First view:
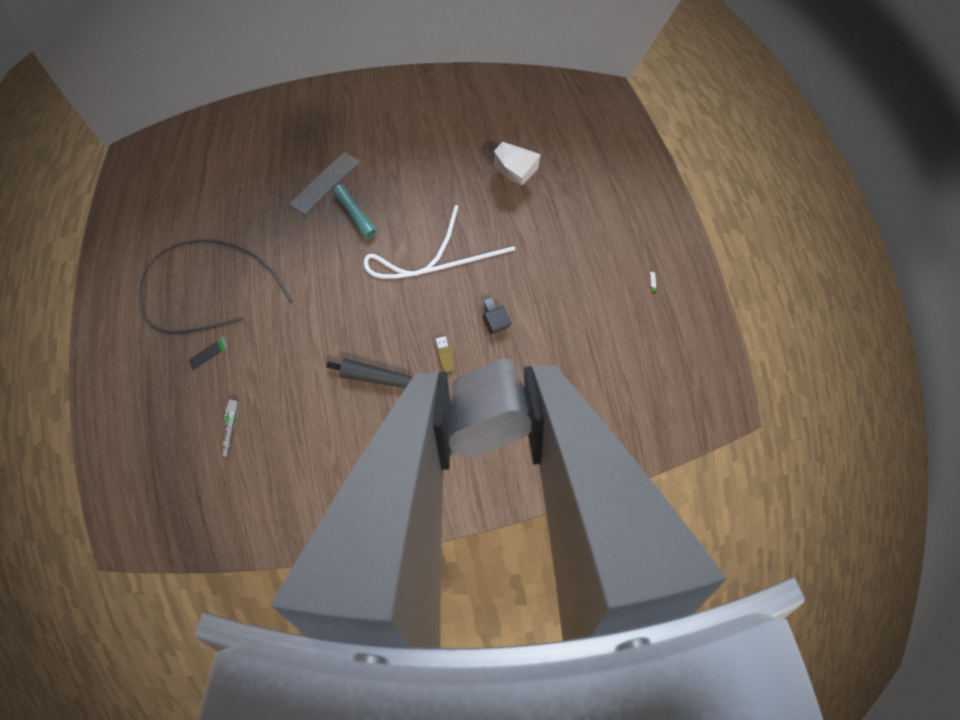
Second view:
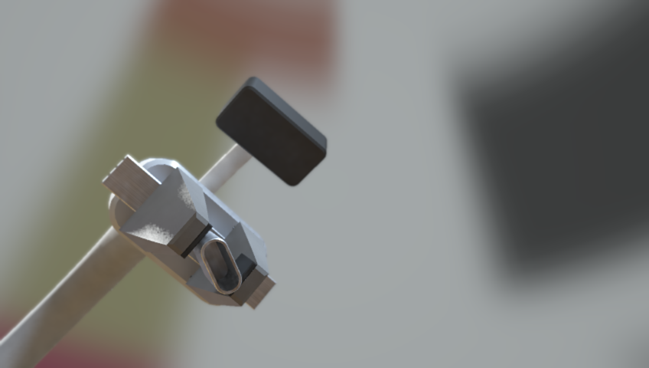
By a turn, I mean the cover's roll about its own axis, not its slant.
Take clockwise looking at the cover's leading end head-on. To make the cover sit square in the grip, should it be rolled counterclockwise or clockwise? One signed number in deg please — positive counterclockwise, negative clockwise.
24

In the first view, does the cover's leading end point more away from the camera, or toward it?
Away
